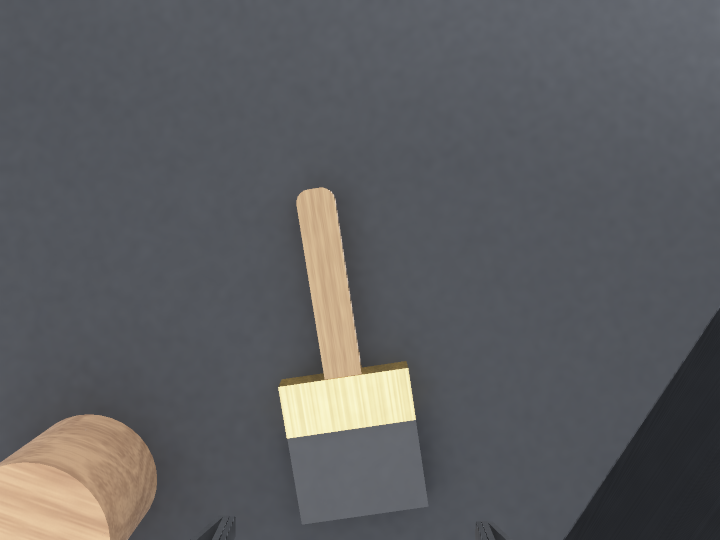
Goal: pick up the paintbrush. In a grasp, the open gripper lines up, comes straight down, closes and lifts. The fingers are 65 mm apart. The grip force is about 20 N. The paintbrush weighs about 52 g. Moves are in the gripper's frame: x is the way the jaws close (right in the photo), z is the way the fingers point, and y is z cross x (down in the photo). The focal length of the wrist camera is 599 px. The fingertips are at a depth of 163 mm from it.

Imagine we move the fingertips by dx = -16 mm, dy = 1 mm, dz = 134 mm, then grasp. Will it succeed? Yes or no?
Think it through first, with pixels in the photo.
Open fingertips: [260, 384] and [392, 387]
Their height above the table: 6 mm
Way in: a finger hits the paintbrush at [393, 397].
Answer: No

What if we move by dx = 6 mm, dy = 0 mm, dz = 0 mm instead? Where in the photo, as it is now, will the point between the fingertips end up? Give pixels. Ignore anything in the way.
[378, 529]

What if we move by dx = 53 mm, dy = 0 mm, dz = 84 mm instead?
[487, 422]

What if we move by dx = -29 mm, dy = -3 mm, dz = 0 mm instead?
[246, 516]
